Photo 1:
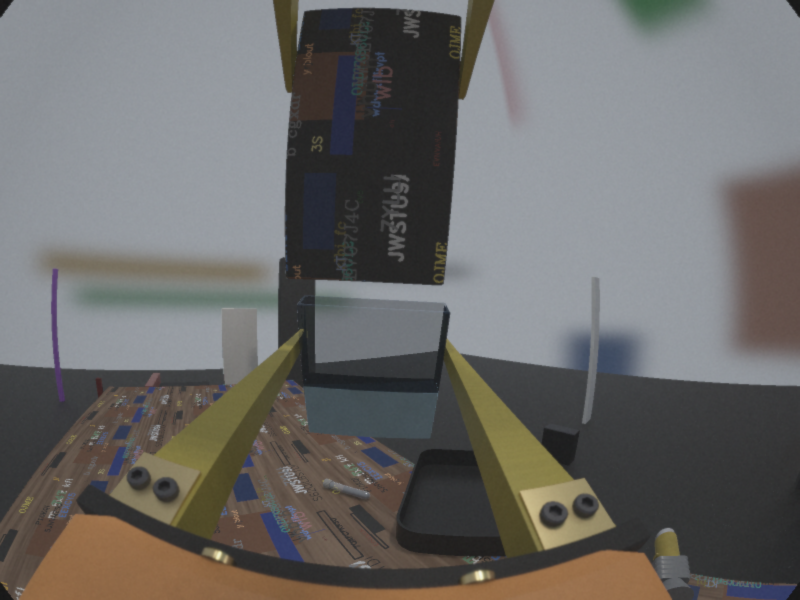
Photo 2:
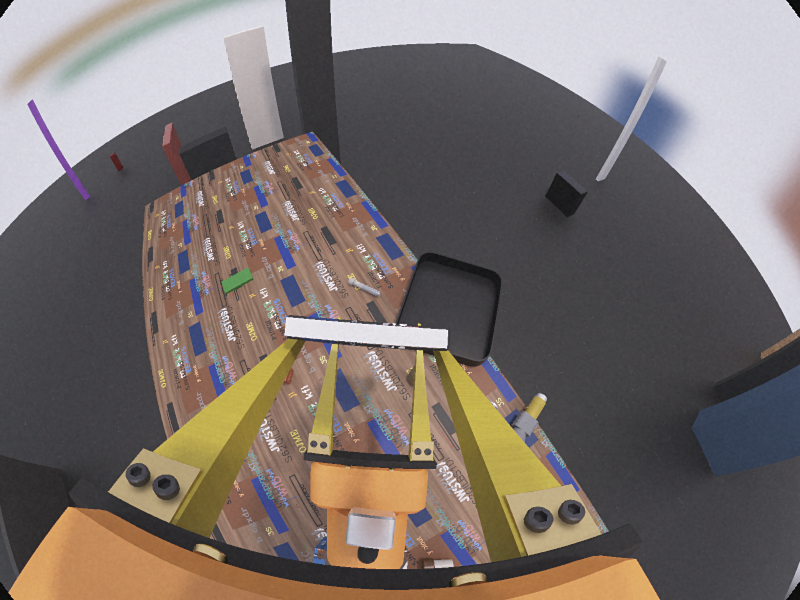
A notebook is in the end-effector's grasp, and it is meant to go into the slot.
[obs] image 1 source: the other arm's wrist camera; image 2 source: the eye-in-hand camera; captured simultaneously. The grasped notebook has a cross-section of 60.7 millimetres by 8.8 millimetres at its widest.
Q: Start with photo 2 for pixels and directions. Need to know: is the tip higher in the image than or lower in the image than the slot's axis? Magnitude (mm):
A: Lower, 8.3 mm

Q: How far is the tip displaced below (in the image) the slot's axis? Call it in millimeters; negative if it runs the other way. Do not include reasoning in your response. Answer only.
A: 8.3

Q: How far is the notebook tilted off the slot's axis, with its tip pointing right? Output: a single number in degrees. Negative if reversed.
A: 0

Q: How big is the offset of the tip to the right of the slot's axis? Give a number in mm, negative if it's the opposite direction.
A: -4.4

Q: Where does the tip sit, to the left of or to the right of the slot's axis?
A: Left

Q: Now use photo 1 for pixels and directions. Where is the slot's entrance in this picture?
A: [373, 303]

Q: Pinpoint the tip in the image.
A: [364, 279]

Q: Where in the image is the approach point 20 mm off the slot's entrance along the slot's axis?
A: [375, 257]

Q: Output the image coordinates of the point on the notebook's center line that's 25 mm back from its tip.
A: [366, 213]

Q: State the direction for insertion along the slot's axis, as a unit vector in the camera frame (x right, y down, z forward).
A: [-0.07, 0.94, 0.33]

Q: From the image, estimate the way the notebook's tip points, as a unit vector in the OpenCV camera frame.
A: [-0.06, 0.94, 0.33]

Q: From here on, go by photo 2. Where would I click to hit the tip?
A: [372, 341]

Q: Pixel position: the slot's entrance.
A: [378, 330]

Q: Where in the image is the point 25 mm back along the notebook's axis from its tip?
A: [371, 340]

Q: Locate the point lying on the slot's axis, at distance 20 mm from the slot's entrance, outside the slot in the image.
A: [378, 329]

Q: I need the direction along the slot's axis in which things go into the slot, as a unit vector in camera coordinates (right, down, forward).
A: [-0.08, 0.16, 0.98]

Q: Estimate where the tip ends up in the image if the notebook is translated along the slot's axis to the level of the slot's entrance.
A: [372, 341]

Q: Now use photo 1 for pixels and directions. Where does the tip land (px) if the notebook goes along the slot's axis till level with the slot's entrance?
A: [363, 310]

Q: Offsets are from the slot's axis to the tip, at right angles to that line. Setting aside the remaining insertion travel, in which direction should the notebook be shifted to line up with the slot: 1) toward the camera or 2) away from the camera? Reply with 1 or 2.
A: 2

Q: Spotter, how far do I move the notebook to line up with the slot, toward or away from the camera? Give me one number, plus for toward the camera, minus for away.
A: -8.4 mm
